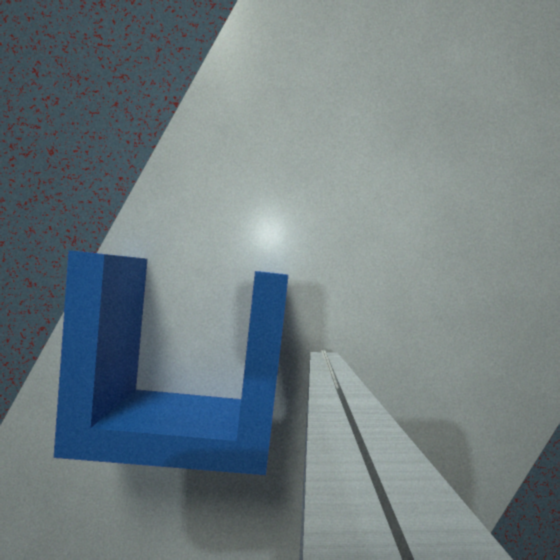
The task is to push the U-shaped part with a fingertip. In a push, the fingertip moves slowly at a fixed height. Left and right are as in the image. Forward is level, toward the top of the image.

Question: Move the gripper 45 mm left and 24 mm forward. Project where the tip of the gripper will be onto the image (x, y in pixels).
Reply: (240, 319)

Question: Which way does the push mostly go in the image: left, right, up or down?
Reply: left

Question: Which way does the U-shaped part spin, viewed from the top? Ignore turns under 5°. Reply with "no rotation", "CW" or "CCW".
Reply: CCW

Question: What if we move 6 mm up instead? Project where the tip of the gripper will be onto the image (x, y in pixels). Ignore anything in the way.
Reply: (324, 367)

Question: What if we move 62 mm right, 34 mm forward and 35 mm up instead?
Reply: (499, 314)

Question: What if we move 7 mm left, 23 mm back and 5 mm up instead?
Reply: (310, 407)

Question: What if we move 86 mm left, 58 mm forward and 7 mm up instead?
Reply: (157, 256)
